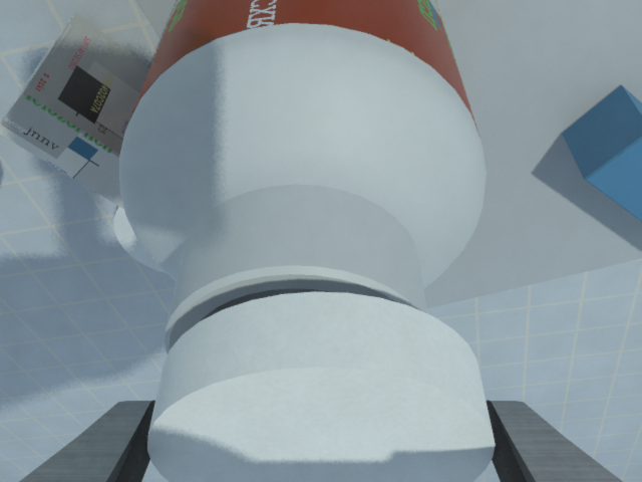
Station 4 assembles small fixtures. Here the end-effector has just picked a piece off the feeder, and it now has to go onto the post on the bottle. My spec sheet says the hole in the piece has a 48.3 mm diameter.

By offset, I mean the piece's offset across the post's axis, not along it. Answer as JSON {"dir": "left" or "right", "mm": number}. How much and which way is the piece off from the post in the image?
{"dir": "right", "mm": 4}
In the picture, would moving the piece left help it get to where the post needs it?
Yes
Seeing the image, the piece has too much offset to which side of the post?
The right
